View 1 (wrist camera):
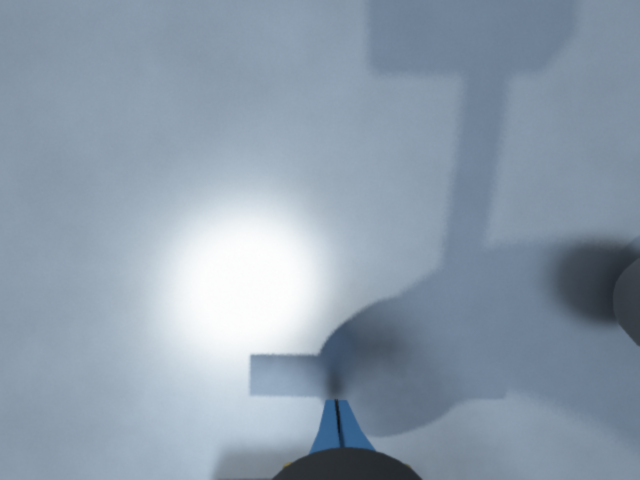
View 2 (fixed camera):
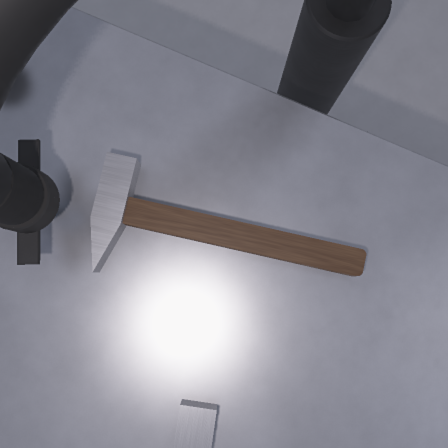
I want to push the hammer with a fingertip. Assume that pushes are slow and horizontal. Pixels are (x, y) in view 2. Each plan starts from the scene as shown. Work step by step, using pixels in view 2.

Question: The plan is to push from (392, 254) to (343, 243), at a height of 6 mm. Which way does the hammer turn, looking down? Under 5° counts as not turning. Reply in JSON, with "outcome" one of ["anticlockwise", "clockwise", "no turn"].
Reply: Center of mass: (128, 207)
Looking along the push, its line passes 13 mm right of the center of mass.
The fingertip meets that side 54° from head-on, so it slides along it, and the force ends up near the center of mass.
Answer: {"outcome": "no turn"}

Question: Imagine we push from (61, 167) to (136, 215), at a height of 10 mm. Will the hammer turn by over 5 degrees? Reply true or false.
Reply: Center of mass: (128, 207)
Looking along the push, its line passes 2 mm right of the center of mass.
That leaves almost no lever to turn it.
Answer: false
